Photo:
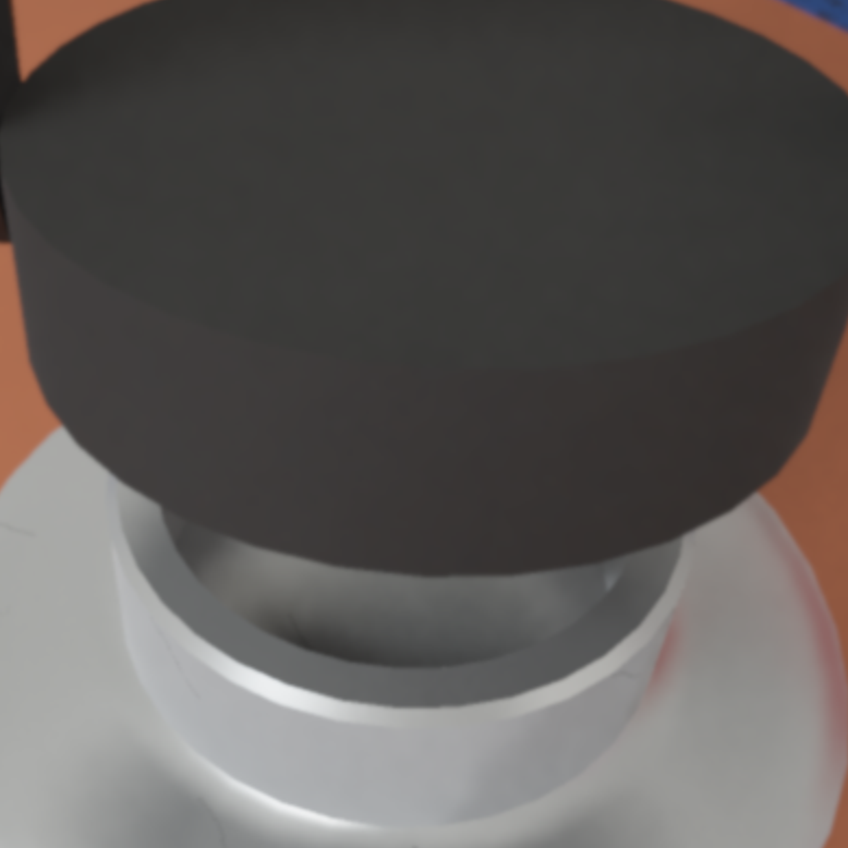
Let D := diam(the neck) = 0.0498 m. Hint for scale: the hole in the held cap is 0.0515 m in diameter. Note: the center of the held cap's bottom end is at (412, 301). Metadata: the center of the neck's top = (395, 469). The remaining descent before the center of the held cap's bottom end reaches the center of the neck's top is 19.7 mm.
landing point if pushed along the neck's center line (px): (395, 485)

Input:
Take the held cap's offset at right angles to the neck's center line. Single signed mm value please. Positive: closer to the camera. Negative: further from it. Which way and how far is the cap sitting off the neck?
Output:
1.9

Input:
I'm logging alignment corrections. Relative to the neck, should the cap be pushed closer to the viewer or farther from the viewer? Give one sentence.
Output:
It should be pushed farther from the viewer.
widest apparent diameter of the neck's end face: 570 px
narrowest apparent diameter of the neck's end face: 410 px
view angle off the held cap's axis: 56°
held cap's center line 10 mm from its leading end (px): (423, 178)
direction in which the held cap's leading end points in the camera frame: [0.02, 0.77, 0.64]
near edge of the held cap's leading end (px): (387, 577)

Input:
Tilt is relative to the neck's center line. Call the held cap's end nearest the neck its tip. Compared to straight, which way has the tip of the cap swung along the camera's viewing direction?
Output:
Toward the camera

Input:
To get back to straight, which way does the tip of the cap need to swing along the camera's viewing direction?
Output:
Away from the camera
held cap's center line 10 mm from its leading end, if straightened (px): (423, 185)
